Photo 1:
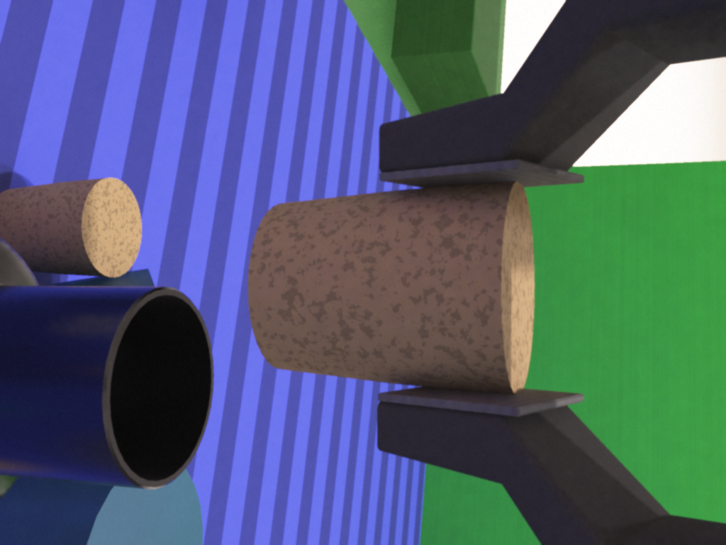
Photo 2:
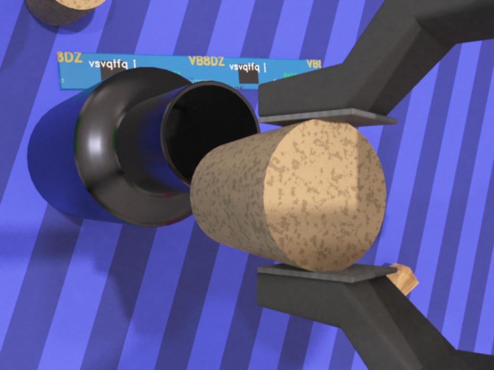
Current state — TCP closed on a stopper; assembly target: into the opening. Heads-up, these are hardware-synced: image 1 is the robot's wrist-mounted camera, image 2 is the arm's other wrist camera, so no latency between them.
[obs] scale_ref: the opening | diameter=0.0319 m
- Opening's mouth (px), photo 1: (165, 386)
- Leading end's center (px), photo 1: (285, 286)
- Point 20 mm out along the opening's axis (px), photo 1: (270, 392)
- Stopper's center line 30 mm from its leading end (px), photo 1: (458, 287)
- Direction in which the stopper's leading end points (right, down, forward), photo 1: [-0.95, 0.00, 0.32]
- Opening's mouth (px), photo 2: (213, 136)
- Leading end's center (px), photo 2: (236, 194)
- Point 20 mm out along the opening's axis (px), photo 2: (247, 131)
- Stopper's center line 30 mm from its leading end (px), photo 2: (302, 194)
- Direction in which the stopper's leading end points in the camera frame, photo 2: [-0.51, 0.01, 0.86]
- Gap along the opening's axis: 20.8 mm
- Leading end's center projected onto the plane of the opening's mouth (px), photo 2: (202, 194)
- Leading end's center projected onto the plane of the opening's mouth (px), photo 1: (178, 285)

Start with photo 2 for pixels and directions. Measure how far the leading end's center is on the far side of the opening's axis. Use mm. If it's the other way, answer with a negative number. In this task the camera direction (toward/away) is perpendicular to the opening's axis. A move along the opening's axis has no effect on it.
-5.5

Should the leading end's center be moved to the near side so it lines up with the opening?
No

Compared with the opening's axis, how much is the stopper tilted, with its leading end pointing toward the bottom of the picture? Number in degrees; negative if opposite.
0

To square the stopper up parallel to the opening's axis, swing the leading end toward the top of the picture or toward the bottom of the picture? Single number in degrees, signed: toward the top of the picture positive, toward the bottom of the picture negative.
0
